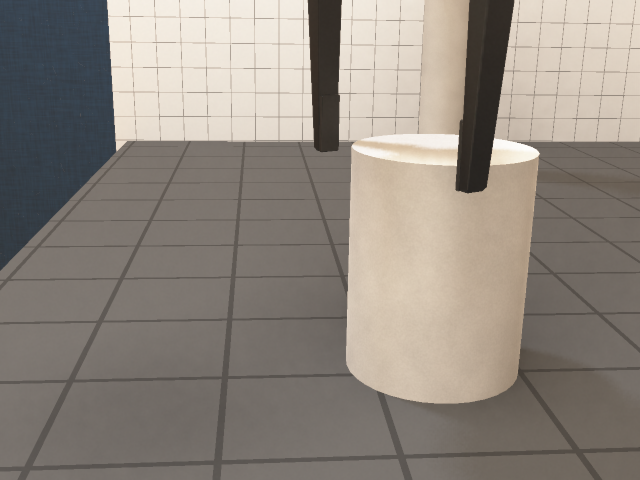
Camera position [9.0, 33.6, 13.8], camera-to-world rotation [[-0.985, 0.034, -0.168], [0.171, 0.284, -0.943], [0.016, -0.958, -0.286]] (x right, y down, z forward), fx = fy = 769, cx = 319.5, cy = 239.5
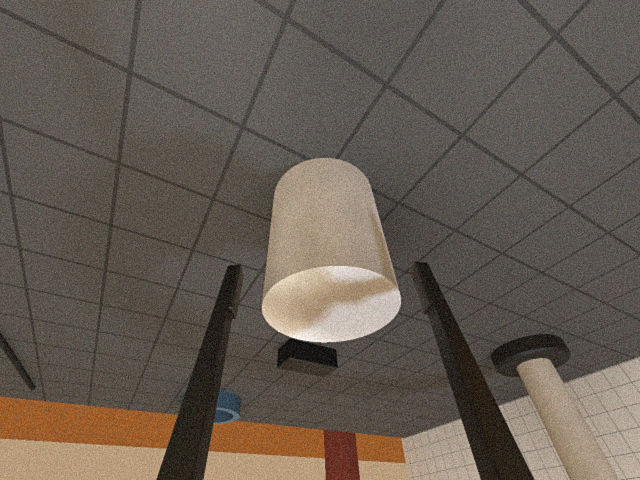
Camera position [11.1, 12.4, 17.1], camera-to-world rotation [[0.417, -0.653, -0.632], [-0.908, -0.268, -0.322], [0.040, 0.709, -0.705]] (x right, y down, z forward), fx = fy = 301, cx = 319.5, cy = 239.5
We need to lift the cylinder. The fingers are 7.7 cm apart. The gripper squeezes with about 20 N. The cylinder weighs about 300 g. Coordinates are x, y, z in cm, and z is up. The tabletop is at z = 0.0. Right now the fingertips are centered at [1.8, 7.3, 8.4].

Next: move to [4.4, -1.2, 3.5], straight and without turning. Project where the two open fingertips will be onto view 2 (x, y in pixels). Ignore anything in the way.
[405, 214] and [530, 213]

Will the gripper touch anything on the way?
Yes

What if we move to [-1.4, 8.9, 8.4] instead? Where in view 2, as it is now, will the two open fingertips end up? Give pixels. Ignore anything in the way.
[194, 299] and [348, 296]

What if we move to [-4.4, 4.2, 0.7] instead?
[274, 249] and [371, 247]
